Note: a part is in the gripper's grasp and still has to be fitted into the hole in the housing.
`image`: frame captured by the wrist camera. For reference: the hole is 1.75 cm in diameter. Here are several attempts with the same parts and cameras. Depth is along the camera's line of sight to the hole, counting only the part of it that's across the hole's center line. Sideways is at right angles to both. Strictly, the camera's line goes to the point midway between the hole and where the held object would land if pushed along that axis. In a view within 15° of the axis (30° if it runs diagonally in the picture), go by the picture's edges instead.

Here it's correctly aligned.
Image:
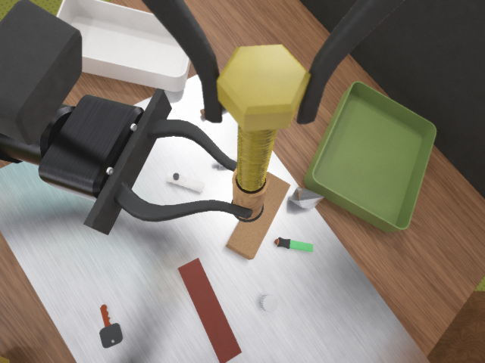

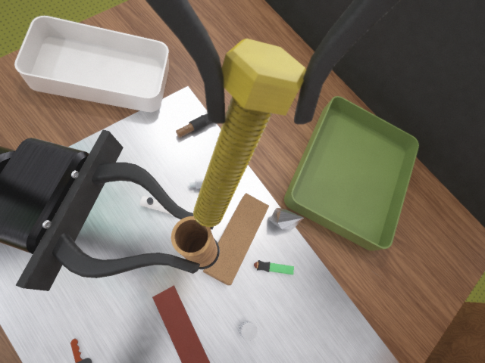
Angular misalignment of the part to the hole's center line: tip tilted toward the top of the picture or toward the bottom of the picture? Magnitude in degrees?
Down, 20 degrees
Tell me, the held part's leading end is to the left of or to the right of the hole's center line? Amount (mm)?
Right, 8.9 mm
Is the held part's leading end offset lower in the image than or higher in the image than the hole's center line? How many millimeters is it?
Higher, 9.5 mm

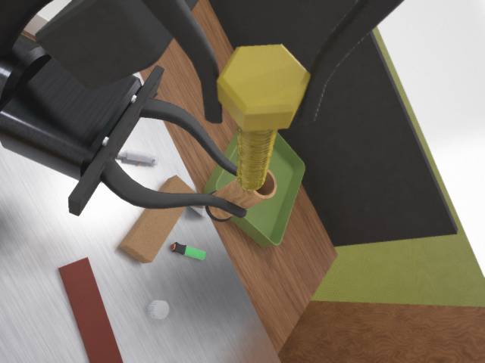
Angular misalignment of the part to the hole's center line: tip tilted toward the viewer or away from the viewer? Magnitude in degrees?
Away, 27 degrees
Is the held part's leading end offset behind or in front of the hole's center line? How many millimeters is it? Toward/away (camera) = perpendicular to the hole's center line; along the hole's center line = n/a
In front, 13.8 mm

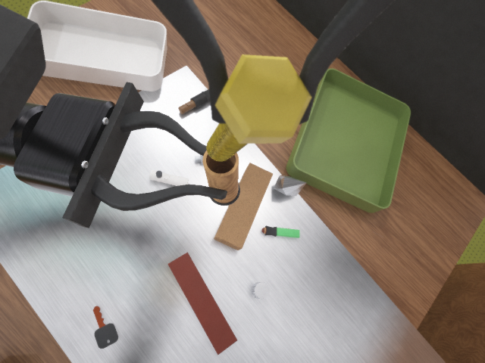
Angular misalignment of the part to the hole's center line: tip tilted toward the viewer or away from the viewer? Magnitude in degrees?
Away, 17 degrees
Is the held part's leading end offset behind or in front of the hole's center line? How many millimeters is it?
Behind, 3.4 mm

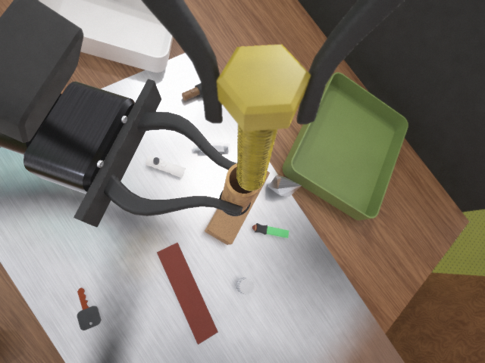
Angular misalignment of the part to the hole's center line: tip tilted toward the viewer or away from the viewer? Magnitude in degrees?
Toward, 1 degree
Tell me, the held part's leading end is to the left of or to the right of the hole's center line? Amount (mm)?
Right, 3.5 mm
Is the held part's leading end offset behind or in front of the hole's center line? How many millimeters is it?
In front, 0.4 mm

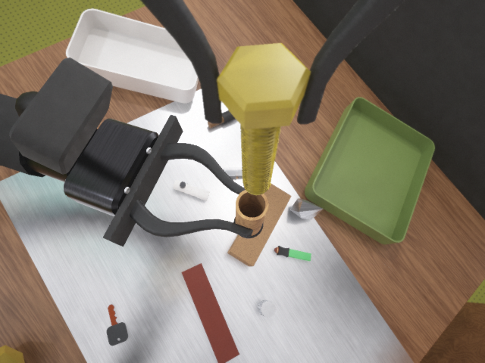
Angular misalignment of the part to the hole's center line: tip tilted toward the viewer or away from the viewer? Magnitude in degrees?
Toward, 2 degrees
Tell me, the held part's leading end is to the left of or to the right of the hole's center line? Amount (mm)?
Right, 0.4 mm
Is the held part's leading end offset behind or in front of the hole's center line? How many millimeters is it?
Behind, 4.5 mm

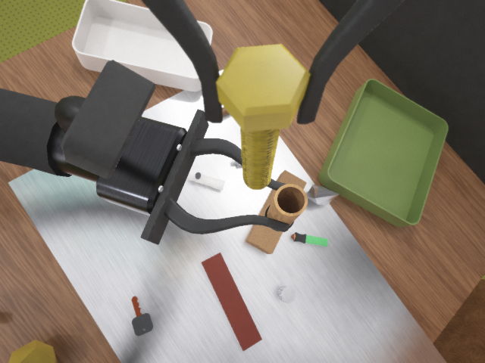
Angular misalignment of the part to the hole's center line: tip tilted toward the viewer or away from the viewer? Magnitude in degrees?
Toward, 2 degrees
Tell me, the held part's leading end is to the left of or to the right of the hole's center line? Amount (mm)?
Left, 23.9 mm

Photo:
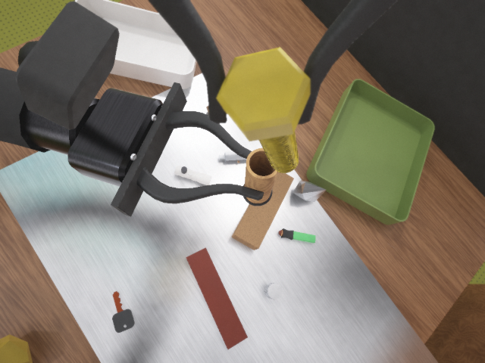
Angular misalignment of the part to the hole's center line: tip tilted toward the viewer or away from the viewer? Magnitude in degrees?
Away, 13 degrees
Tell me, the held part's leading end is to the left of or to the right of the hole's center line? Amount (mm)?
Right, 11.9 mm
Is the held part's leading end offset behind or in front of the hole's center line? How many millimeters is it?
In front, 3.0 mm
